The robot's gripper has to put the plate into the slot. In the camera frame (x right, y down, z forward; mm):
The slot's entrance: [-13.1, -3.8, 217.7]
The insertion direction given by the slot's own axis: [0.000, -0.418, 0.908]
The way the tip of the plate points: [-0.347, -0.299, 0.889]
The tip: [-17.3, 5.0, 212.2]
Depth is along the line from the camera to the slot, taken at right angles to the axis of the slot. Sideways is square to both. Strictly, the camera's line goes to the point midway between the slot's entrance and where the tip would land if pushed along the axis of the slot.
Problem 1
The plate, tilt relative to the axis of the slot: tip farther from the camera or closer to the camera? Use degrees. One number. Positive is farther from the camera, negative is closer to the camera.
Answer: 9
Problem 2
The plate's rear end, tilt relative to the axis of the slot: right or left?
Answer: Right
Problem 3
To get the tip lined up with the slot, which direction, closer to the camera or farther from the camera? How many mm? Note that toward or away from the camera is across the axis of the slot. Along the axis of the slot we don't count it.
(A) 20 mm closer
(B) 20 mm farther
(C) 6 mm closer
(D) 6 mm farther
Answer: C
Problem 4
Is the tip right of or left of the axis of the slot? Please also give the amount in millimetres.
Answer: 3 mm left
